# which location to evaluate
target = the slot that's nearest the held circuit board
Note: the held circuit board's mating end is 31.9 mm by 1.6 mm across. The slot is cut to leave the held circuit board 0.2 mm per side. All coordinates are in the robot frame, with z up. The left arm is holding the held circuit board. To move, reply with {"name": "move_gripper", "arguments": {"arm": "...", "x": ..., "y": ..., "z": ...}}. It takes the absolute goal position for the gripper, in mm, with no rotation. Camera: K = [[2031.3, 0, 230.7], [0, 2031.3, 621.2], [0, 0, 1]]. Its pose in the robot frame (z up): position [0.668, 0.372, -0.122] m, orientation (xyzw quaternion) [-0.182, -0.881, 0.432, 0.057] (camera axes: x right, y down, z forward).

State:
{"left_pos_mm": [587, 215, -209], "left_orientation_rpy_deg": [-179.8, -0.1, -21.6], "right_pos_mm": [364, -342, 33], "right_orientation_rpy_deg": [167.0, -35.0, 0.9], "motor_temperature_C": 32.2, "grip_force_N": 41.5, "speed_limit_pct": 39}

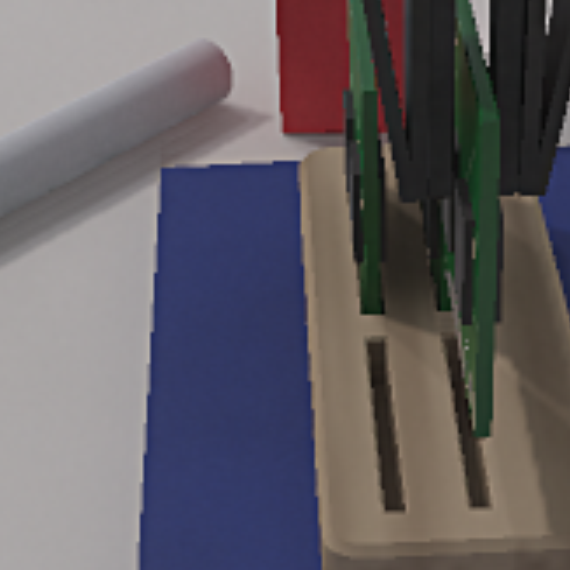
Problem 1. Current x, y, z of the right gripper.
[364, -342, 33]
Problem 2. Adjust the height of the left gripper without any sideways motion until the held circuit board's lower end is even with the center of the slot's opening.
{"name": "move_gripper", "arguments": {"arm": "left", "x": 587, "y": 215, "z": -216}}
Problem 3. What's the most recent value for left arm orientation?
[-179.8, -0.1, -21.6]
